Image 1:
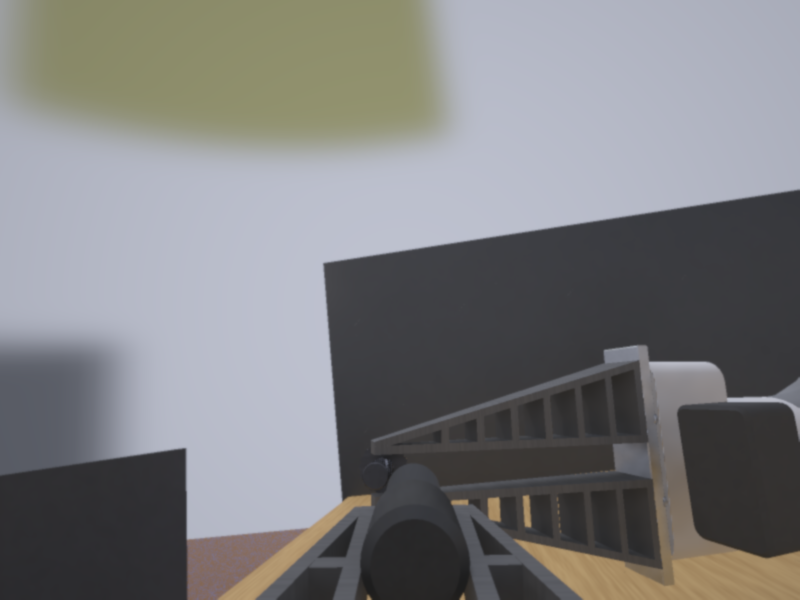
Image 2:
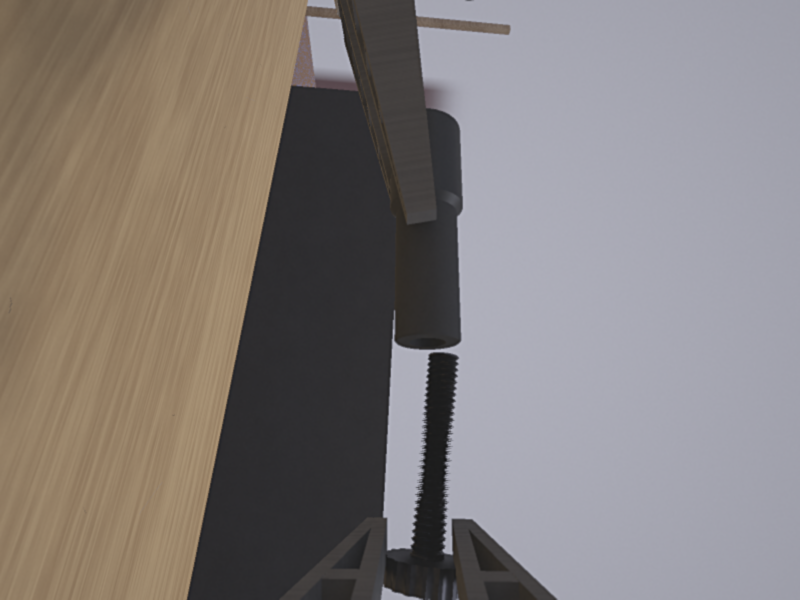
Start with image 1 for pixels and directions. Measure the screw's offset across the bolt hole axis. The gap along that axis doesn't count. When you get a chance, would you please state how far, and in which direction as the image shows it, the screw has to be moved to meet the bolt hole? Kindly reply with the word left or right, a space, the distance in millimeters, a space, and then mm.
right 11 mm
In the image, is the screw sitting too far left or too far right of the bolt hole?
Left
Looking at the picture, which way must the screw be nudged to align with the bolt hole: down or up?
Down
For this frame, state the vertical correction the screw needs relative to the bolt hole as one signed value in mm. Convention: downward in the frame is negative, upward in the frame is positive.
-4 mm
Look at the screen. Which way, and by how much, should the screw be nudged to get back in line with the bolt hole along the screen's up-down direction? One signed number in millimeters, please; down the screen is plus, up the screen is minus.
+4 mm
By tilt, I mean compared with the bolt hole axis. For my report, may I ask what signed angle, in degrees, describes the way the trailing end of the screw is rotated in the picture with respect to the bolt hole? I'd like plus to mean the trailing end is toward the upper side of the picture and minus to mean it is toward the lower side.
-6°
